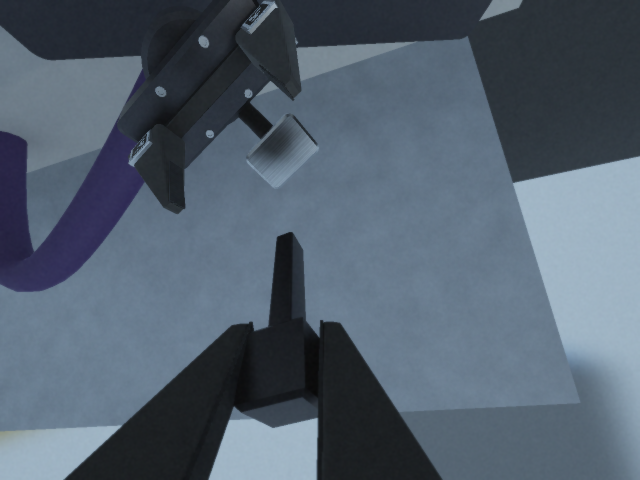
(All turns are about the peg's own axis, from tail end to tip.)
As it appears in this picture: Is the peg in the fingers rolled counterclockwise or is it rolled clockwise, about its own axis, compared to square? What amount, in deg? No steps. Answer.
19.3 degrees counterclockwise

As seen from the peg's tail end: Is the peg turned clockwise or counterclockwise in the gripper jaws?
counterclockwise

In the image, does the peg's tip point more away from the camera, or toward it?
away

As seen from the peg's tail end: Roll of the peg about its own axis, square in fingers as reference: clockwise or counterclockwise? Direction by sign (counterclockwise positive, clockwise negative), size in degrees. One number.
19.3
